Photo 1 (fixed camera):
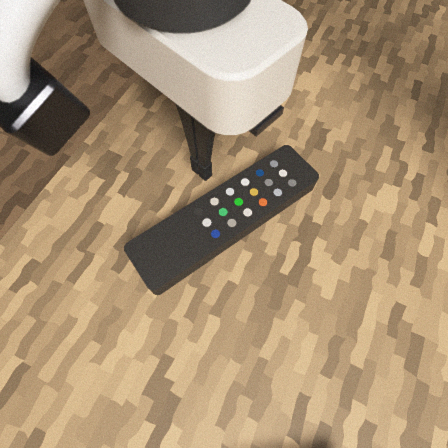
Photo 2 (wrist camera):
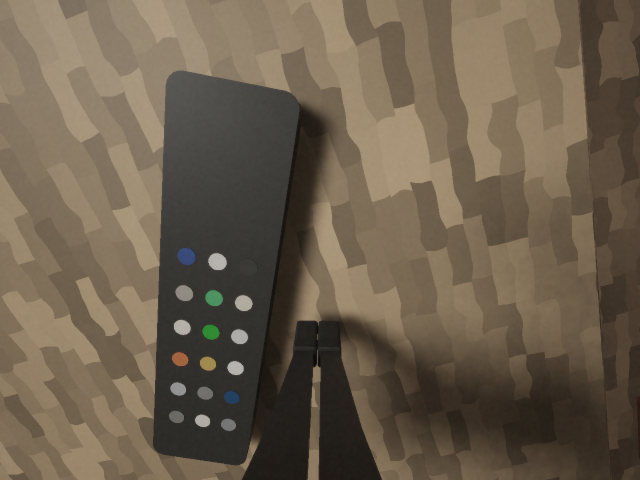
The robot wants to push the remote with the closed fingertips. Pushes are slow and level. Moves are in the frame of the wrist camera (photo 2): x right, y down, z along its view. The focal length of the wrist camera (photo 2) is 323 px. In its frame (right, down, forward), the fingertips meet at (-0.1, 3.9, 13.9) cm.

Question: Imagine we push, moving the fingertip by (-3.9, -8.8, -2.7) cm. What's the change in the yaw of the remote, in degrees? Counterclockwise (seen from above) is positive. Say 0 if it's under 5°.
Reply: 19

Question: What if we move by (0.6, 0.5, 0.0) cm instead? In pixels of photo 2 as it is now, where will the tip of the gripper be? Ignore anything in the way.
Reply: (332, 340)

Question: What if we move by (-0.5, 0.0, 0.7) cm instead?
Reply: (307, 325)

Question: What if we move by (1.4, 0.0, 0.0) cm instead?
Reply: (351, 329)

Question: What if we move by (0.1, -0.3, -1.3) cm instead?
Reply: (320, 330)
